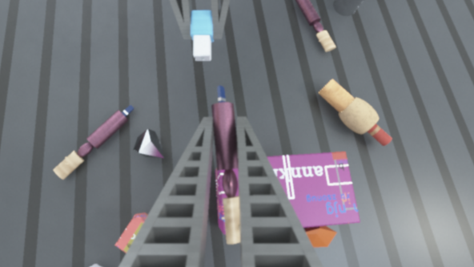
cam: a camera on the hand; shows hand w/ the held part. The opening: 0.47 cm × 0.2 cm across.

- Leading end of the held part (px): x=220, y=86
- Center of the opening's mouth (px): x=202, y=58
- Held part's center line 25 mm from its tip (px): x=225, y=135
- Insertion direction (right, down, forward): [-0.01, -0.99, 0.14]
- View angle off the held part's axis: 74°
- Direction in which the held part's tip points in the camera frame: [-0.10, -0.96, 0.25]
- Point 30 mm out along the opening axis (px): x=202, y=115
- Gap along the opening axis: 15.7 mm
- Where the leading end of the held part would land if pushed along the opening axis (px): x=220, y=56
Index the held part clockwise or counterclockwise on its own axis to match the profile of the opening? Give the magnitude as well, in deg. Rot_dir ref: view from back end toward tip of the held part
Unclear from this view: somewhere between 78° clockwise and 23° clockwise. I'd look again from closer, or from another side.
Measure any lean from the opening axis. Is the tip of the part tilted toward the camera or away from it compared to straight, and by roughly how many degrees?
Away from the camera, 7°
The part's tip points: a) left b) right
a
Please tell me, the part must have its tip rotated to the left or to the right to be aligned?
To the right.
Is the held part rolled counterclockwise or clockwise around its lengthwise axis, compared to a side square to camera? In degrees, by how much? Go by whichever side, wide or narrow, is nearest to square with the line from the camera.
Can't tell exactly from this view: probably between 0° and 54° counterclockwise. I'd look again from closer, or from another side.
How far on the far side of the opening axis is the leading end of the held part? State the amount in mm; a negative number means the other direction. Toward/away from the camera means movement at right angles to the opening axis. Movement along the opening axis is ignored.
-4.3
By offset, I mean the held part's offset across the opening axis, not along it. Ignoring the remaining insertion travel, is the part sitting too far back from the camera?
No.
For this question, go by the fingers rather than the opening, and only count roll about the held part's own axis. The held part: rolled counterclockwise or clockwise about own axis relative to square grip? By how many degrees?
Hard to tell from this view: somewhere between 9° clockwise and 45° counterclockwise. A closer look or another angle would help.
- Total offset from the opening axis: 10.4 mm
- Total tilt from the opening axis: 8°
